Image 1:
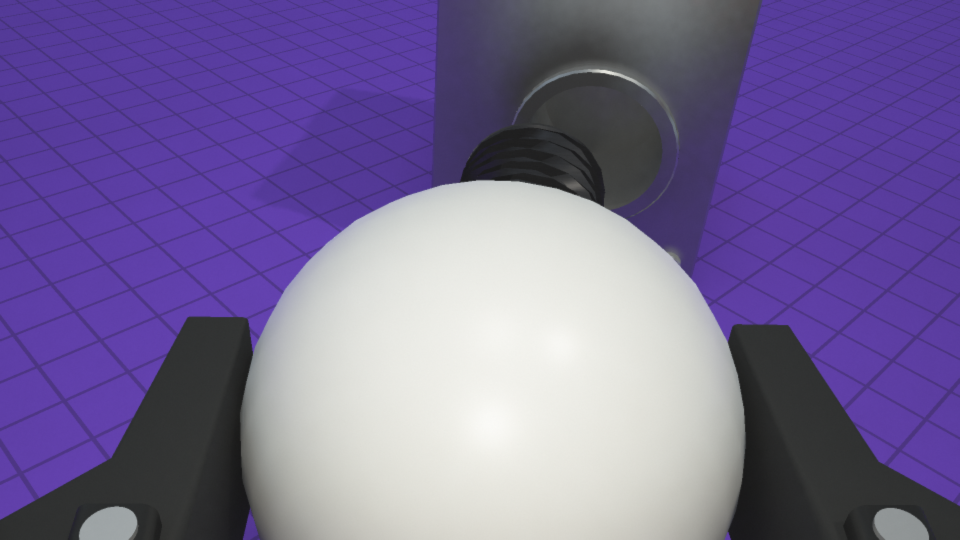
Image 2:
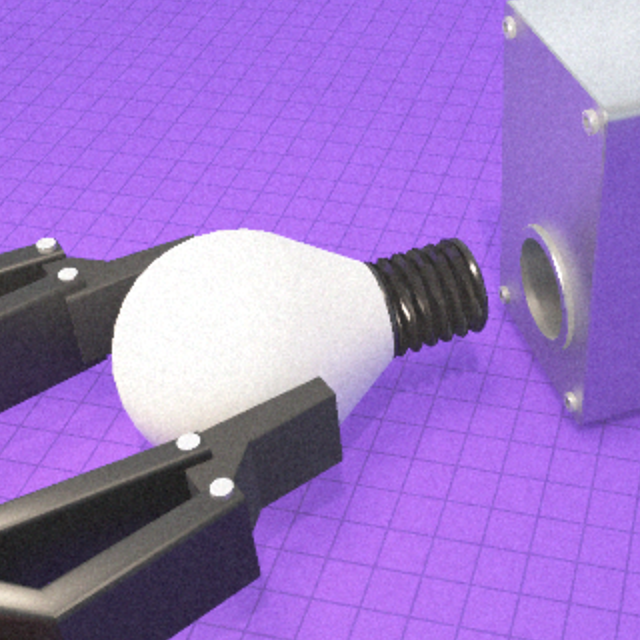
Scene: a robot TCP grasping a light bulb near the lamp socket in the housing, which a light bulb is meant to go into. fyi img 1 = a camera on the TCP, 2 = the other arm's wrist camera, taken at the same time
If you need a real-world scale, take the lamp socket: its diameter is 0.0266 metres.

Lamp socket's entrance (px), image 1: (591, 151)
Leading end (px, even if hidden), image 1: (532, 185)
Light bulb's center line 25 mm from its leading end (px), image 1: (519, 263)
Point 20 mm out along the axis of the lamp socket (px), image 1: (579, 202)
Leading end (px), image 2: (468, 283)
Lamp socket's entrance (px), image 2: (540, 288)
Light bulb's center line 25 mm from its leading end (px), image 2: (377, 311)
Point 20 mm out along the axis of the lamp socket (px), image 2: (466, 307)
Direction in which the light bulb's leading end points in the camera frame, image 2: [0.90, -0.27, 0.34]
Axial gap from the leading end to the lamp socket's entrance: 16.2 mm
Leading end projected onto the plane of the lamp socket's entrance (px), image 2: (526, 269)
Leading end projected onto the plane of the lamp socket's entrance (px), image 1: (546, 146)
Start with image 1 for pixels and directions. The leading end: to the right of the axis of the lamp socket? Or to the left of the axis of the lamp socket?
Left
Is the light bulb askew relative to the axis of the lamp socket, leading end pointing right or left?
Left
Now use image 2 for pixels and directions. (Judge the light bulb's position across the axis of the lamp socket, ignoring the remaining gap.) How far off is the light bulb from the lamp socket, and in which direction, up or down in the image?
5.6 mm up
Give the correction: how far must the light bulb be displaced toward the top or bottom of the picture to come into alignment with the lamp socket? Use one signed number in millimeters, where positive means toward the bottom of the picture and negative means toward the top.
+5.6 mm
